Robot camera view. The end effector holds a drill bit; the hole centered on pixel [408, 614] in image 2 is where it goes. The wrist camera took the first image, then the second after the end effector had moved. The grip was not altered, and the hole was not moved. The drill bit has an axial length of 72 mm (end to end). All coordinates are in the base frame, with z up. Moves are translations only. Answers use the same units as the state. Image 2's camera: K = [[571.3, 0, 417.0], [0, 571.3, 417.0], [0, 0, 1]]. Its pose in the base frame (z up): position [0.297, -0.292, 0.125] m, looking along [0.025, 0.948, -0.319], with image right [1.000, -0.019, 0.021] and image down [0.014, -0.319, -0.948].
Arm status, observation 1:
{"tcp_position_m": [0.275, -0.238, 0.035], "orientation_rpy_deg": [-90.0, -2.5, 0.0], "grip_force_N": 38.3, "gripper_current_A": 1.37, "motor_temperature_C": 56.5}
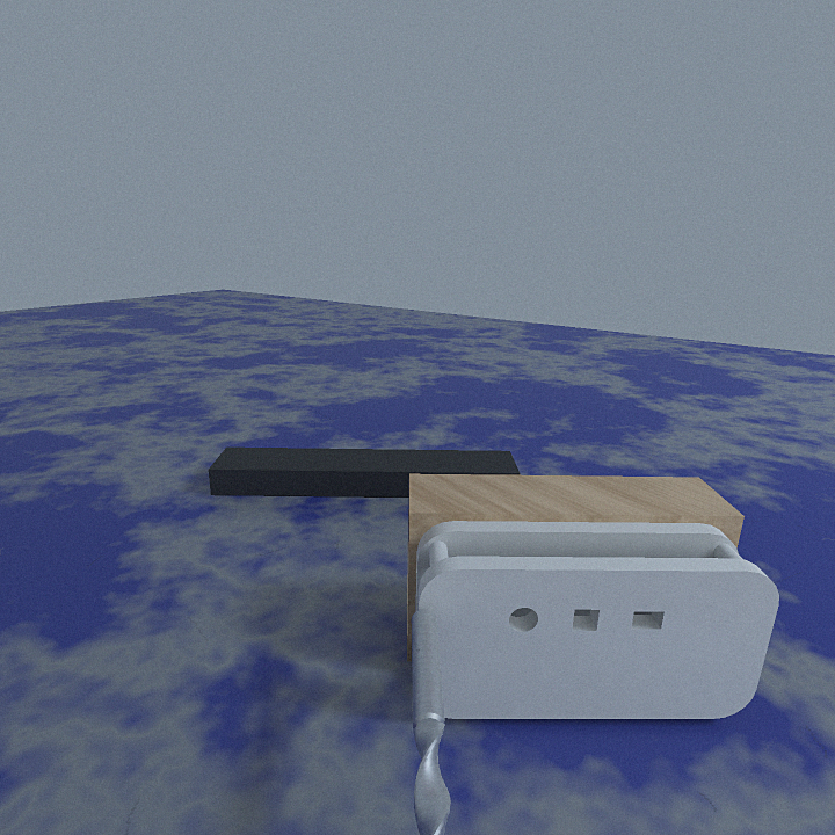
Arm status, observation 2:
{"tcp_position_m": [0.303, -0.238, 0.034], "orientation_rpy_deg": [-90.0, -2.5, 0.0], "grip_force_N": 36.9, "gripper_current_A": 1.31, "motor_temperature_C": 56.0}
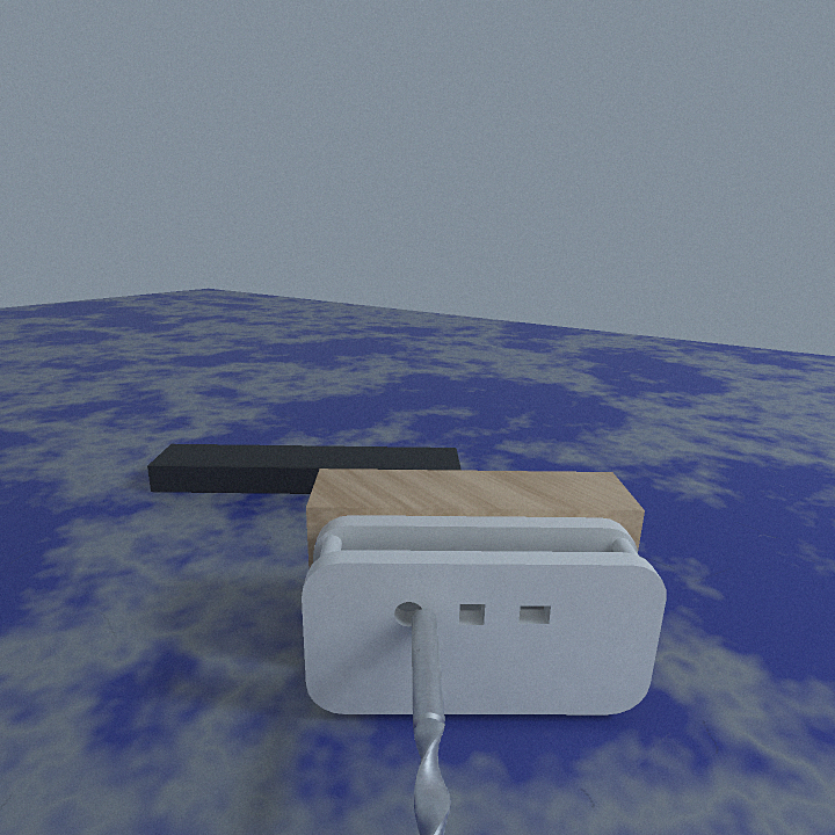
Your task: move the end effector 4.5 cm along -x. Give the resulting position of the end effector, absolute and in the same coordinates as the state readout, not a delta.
[0.258, -0.238, 0.034]
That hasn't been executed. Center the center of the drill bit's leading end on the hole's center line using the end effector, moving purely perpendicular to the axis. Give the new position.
[0.299, -0.238, 0.034]
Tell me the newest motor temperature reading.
56.0 C
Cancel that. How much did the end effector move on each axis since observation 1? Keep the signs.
[0.028, 0.000, -0.001]
